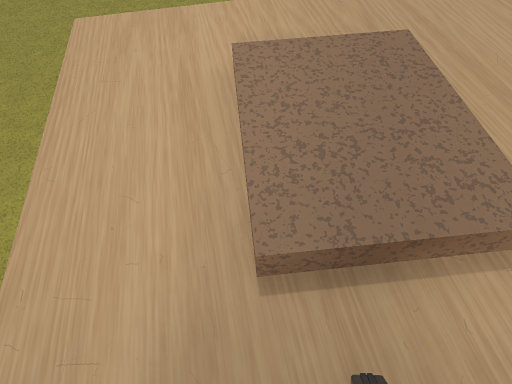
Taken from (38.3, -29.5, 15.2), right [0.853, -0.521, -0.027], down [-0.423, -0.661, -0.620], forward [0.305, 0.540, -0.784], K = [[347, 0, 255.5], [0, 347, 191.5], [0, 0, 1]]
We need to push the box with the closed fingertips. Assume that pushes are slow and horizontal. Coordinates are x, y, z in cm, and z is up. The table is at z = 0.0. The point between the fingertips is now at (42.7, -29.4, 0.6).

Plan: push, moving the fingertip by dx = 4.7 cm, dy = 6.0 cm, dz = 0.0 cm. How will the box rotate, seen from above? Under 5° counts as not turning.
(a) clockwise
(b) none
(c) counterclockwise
b
